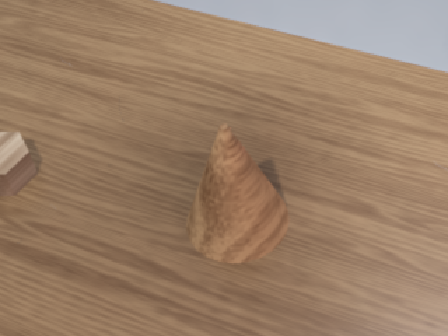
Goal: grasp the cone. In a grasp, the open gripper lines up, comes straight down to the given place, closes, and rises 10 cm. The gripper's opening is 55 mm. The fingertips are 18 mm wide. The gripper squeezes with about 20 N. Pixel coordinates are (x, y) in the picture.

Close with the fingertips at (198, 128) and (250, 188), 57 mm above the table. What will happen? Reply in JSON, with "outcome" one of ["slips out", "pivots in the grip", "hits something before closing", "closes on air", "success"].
{"outcome": "success"}
